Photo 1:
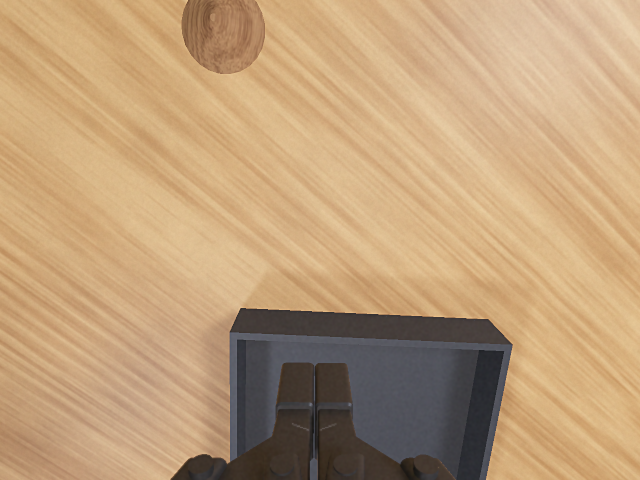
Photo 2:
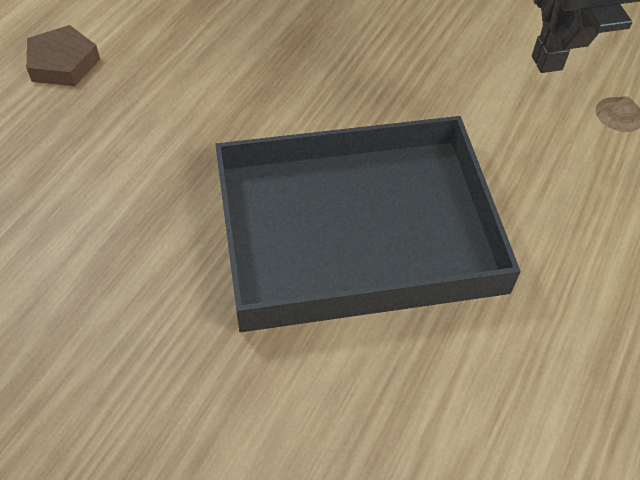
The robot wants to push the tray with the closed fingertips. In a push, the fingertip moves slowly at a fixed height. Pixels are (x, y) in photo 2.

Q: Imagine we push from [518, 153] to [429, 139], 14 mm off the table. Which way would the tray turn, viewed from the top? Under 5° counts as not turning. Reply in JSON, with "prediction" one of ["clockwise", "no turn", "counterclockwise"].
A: {"prediction": "counterclockwise"}
